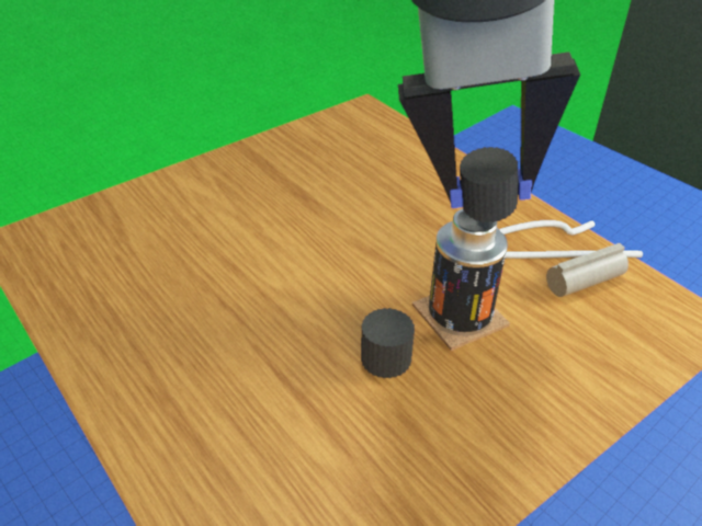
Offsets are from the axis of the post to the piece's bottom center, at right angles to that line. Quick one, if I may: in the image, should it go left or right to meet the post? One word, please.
left
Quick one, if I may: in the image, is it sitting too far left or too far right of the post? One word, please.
right
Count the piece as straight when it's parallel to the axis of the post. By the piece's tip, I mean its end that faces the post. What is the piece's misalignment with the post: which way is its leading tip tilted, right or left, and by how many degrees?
Right, 8 degrees
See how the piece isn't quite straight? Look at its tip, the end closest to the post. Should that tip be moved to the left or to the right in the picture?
Left
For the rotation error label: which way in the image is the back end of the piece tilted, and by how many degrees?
Left, 8°
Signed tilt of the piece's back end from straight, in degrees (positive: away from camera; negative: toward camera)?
-9°
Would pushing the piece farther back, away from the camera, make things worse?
Yes
